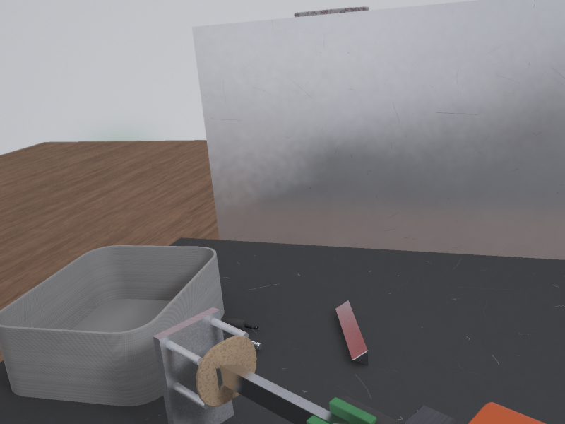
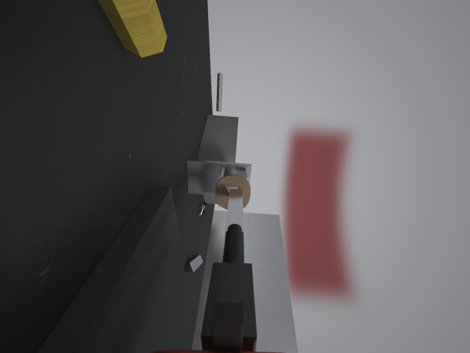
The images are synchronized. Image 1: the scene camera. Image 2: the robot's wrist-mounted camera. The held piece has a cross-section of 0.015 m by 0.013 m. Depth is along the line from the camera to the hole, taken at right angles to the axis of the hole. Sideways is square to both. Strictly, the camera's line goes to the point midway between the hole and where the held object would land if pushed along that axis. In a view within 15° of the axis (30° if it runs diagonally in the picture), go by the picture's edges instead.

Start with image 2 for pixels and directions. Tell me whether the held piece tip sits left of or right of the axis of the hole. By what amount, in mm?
right, 5 mm
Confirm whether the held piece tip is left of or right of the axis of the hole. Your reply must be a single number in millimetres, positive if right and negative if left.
+5
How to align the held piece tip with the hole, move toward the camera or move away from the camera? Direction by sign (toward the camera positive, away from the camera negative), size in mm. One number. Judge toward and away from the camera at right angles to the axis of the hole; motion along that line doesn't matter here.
0
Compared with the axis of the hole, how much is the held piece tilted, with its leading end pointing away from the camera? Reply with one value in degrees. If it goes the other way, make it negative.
-1
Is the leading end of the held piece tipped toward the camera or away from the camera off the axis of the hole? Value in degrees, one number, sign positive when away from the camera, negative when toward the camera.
-1
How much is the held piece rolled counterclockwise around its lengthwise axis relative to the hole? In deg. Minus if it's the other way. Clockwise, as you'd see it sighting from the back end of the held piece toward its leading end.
+3
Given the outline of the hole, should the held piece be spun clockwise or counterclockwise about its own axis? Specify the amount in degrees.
clockwise, 3 deg
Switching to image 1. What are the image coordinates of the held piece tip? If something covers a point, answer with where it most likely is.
(226, 371)
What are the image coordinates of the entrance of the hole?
(223, 376)
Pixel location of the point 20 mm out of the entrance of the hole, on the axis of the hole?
(244, 388)
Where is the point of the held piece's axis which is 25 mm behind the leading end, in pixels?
(252, 385)
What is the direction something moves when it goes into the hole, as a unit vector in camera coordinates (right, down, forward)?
[-0.70, -0.17, 0.69]
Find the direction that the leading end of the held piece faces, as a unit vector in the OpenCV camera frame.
[-0.71, -0.16, 0.68]
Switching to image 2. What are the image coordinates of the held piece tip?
(236, 192)
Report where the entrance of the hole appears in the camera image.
(231, 190)
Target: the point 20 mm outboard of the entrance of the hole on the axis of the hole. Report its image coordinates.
(231, 198)
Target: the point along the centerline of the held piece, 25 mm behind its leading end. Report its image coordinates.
(235, 203)
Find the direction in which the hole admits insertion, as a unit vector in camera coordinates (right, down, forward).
[0.01, -0.39, 0.92]
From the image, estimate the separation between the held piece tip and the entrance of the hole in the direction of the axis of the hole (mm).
3 mm
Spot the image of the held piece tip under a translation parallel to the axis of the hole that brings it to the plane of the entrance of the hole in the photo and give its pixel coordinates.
(236, 190)
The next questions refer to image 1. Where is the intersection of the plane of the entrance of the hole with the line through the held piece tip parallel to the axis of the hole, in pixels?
(223, 369)
